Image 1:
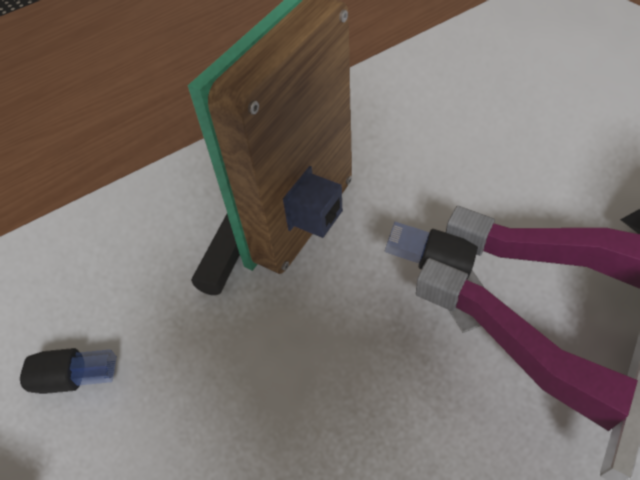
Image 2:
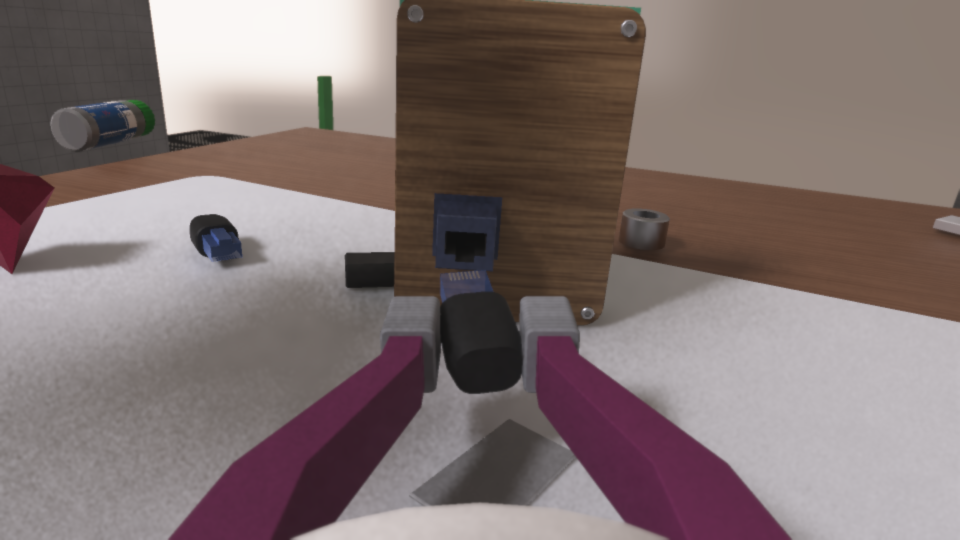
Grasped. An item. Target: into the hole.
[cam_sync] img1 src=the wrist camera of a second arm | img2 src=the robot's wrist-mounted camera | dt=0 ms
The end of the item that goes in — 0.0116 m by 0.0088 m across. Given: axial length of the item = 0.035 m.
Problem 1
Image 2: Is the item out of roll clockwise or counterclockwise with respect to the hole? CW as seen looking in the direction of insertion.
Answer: counterclockwise

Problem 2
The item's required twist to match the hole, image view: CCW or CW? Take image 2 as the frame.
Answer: CW

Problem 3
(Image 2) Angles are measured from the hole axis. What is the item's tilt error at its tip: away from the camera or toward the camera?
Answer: The tip is off by 9° toward the camera.

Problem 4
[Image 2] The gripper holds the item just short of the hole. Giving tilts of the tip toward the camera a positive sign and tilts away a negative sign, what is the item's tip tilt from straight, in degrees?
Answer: +9°

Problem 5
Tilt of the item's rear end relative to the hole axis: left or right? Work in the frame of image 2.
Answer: right

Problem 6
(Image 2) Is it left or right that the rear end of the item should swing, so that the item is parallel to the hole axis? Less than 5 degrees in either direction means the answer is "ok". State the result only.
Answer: left

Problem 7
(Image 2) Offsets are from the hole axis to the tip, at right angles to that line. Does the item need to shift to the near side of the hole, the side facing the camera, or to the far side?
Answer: near
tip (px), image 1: (389, 236)
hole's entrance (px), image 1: (332, 212)
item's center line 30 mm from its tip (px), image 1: (460, 260)
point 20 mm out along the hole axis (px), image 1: (374, 228)
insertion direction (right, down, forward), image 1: [-0.86, -0.37, 0.35]
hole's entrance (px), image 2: (465, 243)
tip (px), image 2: (462, 282)
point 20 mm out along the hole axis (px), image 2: (463, 268)
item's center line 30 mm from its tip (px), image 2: (484, 357)
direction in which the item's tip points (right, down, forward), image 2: [-0.18, -0.51, 0.84]
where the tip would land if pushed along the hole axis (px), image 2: (465, 247)
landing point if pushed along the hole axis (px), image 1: (332, 213)

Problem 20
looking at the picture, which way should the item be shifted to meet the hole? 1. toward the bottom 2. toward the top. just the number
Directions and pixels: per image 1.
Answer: 2

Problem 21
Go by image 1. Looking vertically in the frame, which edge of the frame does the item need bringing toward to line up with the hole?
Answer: The top edge

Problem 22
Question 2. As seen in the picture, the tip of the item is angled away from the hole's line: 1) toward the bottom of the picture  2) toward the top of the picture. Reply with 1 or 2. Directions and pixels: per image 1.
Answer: 1

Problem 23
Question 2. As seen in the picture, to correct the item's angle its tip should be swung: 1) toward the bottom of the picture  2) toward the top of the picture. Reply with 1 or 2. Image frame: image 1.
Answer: 2
